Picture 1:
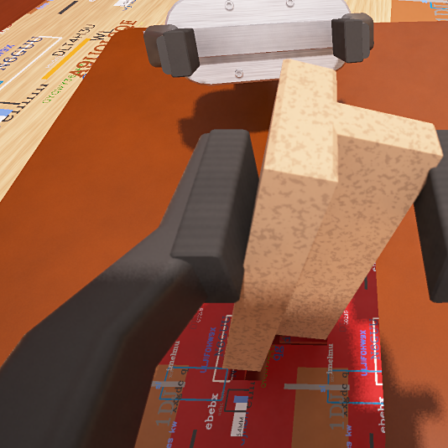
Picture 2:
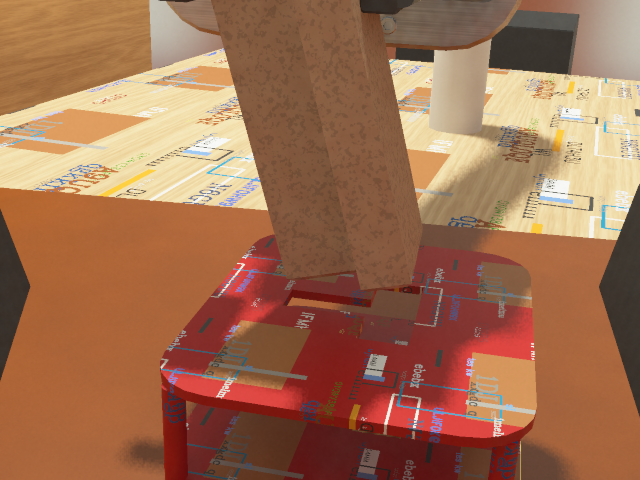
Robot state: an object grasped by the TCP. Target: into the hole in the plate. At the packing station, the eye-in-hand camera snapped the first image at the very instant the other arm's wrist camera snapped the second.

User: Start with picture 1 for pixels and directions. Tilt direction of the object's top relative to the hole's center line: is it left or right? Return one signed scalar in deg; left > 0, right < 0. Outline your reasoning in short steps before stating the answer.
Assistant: Tip at (279, 322)
50 mm back along its center line: (312, 241)
If it were straight, that would be at (258, 244)
The difference has a component of 52.2 px right
At about 4.01 px/mm, that's 52.2 / 4.01 = 13.0 mm
Its top leans asin(13.0 / 50) = 15° that way, so its tip points left
Answer: -15
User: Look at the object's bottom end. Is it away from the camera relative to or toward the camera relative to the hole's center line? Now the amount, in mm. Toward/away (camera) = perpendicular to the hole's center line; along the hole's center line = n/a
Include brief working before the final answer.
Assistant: Picture 1: tip at (279, 322), hole at (282, 330)
Picture 2: tip at (353, 267), hole at (351, 305)
Let g be the gap along the axis, d the offset away from picture 1's camera, and s the offset to the right in picture 1
s ≈ -0.3 mm
In picture 1 it looks 2.7 mm out along the axis: 0.36 g + 0.93 d = 2.7
In picture 2 it looks 9.4 mm out along the axis: 0.9 g - 0.43 d - 0.09 s = 9.4
Solving: g = 10.0 mm, d = -1.0 mm
Answer: Toward, 1.0 mm
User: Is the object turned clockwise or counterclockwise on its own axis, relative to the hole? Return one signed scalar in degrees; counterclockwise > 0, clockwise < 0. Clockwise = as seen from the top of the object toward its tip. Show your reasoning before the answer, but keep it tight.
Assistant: Across its tip, its midline runs from (235, 318) to (321, 327)
Matched to the hole, that would run from (235, 317) to (321, 328)
So it's rolled about 1° counterclockwise
Answer: 1
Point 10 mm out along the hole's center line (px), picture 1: (279, 319)
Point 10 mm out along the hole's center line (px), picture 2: (353, 268)
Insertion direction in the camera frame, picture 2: [-0.04, 0.93, 0.37]
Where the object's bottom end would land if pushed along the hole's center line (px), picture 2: (351, 303)
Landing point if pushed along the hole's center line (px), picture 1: (282, 333)
